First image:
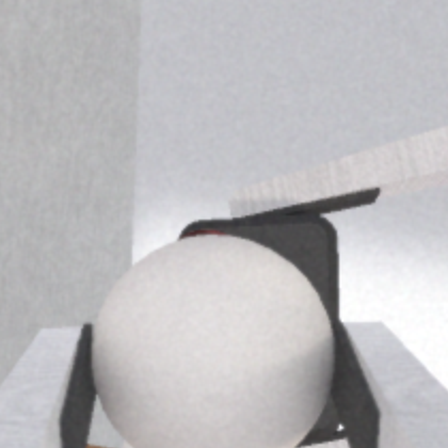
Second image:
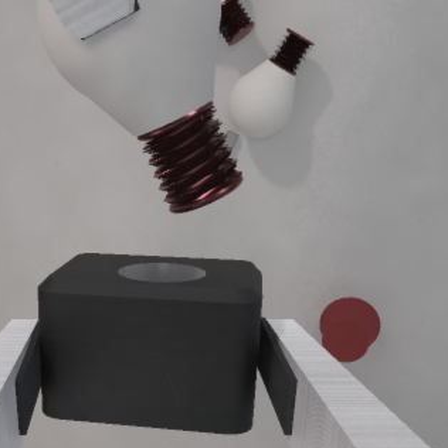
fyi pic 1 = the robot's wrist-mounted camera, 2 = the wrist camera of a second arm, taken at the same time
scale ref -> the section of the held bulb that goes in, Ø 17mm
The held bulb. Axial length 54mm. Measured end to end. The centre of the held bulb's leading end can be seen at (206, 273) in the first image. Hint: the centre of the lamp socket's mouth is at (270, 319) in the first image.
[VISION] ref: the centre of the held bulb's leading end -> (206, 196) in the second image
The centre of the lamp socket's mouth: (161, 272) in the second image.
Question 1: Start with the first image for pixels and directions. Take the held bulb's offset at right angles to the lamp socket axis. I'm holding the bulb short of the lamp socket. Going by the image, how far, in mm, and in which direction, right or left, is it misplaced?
10.4 mm, left
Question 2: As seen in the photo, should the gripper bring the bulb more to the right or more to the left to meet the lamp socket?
It should bring it more to the right.
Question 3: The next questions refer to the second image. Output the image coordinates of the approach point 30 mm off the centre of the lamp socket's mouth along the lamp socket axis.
(166, 112)
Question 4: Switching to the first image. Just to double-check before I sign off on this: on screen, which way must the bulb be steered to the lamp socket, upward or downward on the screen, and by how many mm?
Downward, 7.2 mm
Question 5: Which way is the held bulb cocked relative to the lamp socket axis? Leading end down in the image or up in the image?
Up
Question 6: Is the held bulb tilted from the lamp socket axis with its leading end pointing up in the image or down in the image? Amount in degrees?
24° up
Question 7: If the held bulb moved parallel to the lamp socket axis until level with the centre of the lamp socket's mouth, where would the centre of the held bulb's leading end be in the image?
(216, 281)
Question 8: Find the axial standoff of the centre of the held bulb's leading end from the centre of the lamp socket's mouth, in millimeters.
14.0
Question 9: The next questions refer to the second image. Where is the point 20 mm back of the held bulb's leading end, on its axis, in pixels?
(167, 102)
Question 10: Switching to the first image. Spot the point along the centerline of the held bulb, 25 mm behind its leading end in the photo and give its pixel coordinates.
(210, 325)
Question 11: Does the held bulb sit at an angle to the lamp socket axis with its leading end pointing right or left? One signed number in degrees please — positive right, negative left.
-8
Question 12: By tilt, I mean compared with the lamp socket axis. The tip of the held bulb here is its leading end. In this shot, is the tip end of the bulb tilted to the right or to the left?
It's tilted to the left.
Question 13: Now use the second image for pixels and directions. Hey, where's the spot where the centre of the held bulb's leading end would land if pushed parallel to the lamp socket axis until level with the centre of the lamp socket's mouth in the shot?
(203, 263)
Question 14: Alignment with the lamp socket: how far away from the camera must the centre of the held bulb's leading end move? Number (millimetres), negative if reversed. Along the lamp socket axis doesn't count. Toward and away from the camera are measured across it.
-9.4
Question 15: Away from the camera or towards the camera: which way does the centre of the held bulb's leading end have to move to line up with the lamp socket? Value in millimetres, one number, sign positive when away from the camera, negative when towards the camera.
-9.4
